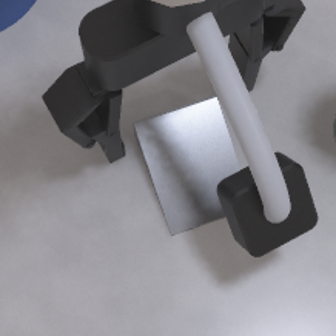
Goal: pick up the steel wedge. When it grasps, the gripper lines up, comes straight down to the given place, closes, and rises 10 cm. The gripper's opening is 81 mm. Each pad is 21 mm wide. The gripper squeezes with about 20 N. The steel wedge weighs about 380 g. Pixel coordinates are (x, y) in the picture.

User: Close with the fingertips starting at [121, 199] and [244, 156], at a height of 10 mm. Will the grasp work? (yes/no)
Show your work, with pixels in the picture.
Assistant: Way in: clear.
The fingers overlap it by 4 mm from their tips.
Width at the pads: 53 mm
Once gripped, the pads press on it head-on.
Weight: about 380 g
Center of mass: [188, 154], 11 mm horizontally from the middle of where it's gripped
The pads can hold that.
Answer: yes
